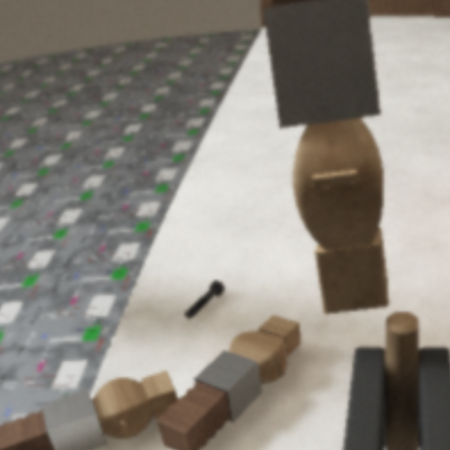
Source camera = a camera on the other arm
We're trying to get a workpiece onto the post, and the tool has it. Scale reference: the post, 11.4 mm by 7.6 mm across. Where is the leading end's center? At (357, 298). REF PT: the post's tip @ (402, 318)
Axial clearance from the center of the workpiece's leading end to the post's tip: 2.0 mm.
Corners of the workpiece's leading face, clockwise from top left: (329, 291), (389, 284), (389, 307), (323, 315)
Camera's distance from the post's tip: 16.0 cm
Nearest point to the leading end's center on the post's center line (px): (402, 310)
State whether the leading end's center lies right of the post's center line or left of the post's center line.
Left
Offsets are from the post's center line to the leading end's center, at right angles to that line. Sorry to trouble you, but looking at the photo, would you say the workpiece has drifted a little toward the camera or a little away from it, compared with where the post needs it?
away
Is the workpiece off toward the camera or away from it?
away
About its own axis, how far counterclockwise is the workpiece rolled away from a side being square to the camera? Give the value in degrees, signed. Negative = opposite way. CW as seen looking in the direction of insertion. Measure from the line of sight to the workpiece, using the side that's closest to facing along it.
-4
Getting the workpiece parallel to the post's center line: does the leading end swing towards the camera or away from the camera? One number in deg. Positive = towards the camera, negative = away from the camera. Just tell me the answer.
-3
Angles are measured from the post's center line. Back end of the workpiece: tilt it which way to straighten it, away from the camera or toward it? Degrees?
Toward the camera, 3°
